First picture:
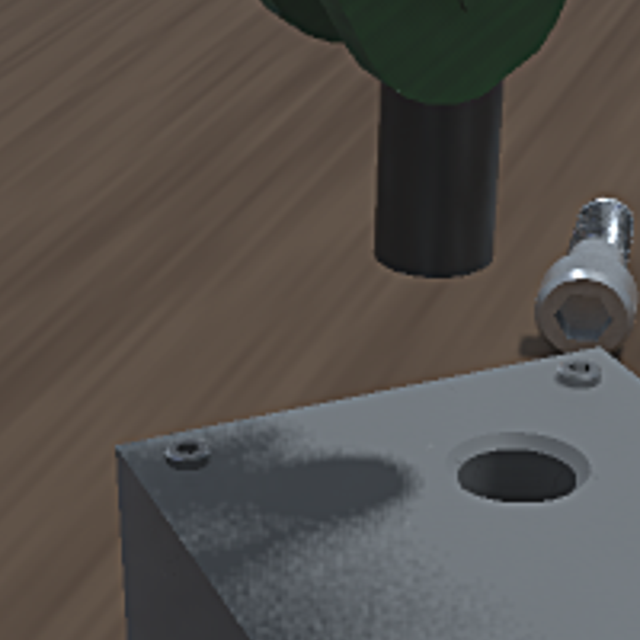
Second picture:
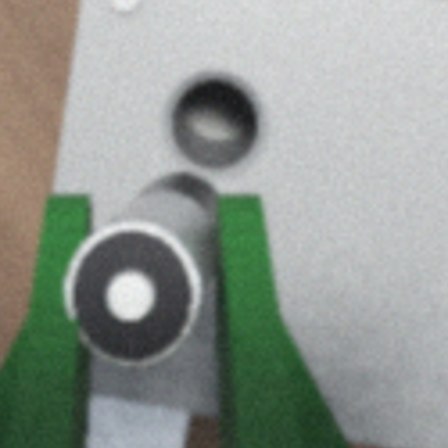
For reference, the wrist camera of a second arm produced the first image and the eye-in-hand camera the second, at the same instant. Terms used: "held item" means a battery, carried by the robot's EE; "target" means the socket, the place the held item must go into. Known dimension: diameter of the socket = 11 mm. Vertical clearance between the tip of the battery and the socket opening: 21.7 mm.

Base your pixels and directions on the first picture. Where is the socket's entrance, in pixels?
(517,466)

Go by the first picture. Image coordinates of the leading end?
(433,259)

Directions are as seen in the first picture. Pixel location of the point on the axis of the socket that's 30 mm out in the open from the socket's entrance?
(530,164)

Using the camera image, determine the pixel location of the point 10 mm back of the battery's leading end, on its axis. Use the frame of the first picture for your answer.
(438,150)

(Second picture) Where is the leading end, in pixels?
(181,222)

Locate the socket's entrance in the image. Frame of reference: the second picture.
(214,125)

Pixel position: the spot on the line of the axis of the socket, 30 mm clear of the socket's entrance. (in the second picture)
(207,159)

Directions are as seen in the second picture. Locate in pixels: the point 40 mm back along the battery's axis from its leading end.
(138,285)

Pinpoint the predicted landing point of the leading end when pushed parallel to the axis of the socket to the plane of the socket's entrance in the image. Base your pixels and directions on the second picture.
(189,189)

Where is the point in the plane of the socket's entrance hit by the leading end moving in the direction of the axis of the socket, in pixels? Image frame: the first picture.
(428,473)

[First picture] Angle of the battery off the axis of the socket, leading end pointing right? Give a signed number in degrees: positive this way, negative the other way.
-2

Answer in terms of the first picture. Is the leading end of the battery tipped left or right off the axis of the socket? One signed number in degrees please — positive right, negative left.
-2

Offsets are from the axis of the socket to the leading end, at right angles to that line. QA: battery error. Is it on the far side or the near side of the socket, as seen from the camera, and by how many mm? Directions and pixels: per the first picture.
Near side, 2 mm

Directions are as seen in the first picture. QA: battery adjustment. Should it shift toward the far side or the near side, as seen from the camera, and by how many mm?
Far side, 2 mm

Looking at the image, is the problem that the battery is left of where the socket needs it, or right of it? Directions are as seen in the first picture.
It's left of it.

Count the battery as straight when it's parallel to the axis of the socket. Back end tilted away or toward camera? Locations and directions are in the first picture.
away

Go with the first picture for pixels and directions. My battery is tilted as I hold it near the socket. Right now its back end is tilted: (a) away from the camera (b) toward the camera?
a
